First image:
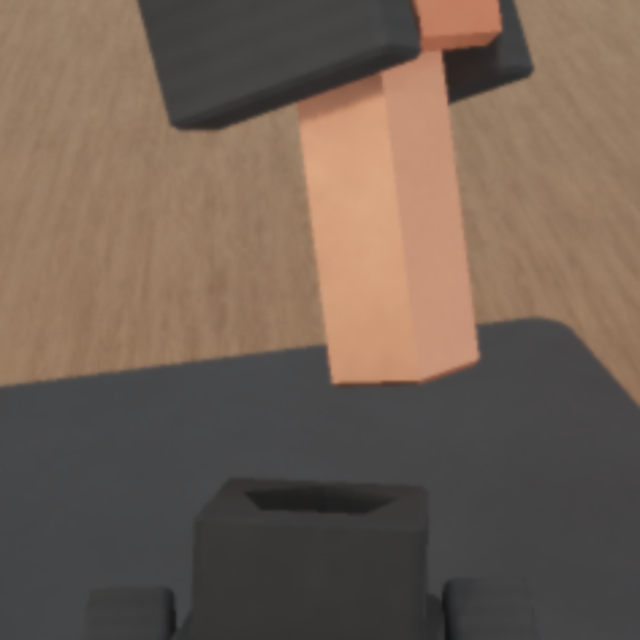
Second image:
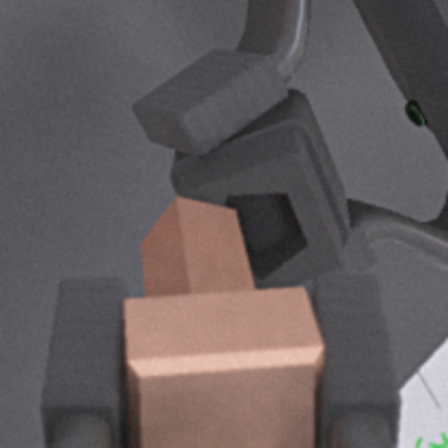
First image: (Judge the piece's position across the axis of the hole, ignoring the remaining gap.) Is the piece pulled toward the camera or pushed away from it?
pushed

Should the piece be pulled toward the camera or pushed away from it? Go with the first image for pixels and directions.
pulled

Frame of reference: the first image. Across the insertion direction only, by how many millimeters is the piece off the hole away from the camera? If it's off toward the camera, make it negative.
+5.9 mm

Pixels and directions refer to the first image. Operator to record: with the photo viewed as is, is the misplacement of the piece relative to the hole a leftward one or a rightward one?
Rightward

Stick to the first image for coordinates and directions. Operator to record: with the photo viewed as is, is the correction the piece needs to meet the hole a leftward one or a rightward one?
Leftward

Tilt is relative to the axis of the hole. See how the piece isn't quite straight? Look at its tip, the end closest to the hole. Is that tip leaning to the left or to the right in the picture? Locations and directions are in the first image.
Right

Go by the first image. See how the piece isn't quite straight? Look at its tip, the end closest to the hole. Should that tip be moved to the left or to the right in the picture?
Left

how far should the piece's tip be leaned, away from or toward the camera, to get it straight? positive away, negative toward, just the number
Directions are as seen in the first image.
-6°

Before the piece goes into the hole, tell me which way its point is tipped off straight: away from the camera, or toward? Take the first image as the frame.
Away
